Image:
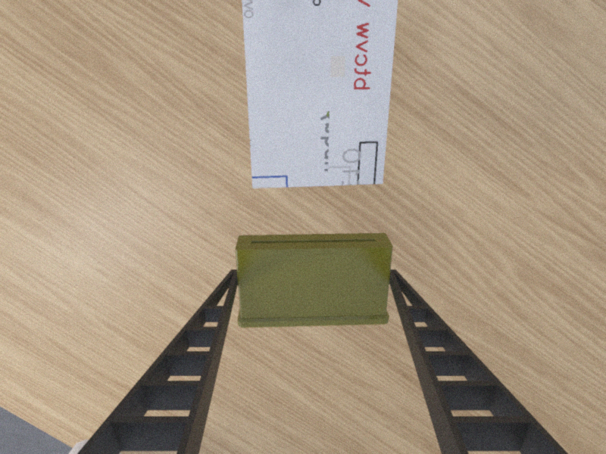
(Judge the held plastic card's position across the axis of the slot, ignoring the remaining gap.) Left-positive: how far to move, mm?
1.8 mm
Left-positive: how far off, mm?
-1.8 mm
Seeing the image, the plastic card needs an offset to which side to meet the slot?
The left
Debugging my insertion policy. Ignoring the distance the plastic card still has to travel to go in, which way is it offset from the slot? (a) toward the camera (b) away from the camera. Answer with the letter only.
a
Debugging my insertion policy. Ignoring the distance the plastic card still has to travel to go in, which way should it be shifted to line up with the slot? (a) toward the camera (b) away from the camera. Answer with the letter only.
b
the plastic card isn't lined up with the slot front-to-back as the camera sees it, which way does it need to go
back, away from the camera
